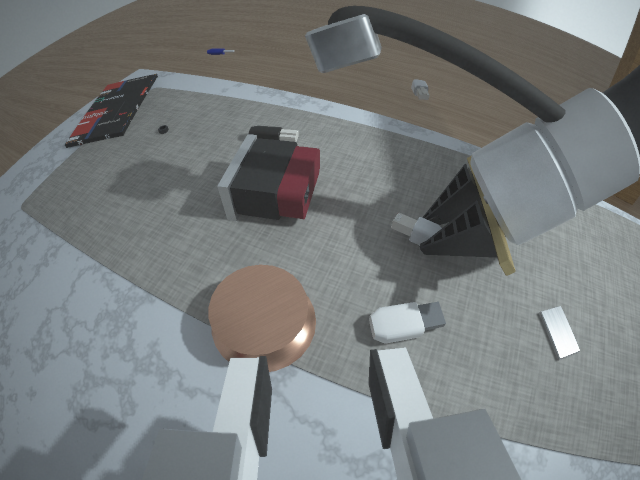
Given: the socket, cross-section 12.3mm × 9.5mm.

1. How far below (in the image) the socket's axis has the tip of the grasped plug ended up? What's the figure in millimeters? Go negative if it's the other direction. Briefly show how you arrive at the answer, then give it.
Tip at [394, 220], socket at [306, 194]
Gap along the axis ≈ 62.0 mm
Pushed straight in, it lands at [307, 206]
Its miss has a component of 12.6 px toward the bottom of the picture
Scale that way ≈ 1.44 px/mm
Offset = 12.6 / 1.44 = 8.8 mm
Answer: 8.8

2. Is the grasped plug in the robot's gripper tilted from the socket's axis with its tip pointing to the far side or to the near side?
Far side

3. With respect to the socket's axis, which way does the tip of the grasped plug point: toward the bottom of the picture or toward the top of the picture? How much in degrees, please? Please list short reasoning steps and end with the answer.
Tip at [394, 220]
20 mm back along its center line: [420, 231]
If it were straight, that would be at [422, 224]
The difference has a component of 6.9 px toward the bottom of the picture
At about 1.45 px/mm, that's 6.9 / 1.45 = 4.8 mm
Its back end leans asin(4.8 / 20) = 14° that way, so its tip points toward the top of the picture
Answer: Up, 14 degrees

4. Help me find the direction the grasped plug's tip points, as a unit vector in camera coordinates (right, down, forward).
[-0.86, -0.40, 0.31]

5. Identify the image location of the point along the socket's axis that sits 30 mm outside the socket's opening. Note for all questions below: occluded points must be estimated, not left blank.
[350, 200]

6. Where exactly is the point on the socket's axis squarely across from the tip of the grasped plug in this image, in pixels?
[397, 207]
